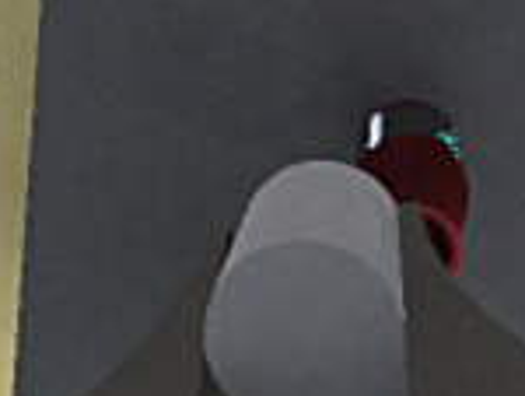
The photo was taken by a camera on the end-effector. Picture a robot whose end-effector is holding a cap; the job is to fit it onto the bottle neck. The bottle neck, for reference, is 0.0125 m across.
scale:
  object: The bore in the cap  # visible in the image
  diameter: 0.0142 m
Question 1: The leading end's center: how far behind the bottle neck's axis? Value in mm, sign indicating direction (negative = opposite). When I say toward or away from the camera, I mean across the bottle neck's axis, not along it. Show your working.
Leading end at (322, 238), bottle neck at (412, 252)
Gap along the axis ≈ 20.9 mm
Pushed straight on, it lands at (331, 189)
Its miss has a component of 56.5 px toward the viewer
Scale that way ≈ 7.52 px/mm
Offset = 56.5 / 7.52 = 7.5 mm
Answer: -7.5
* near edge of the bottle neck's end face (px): (416, 205)
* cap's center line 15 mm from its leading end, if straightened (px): (314, 283)
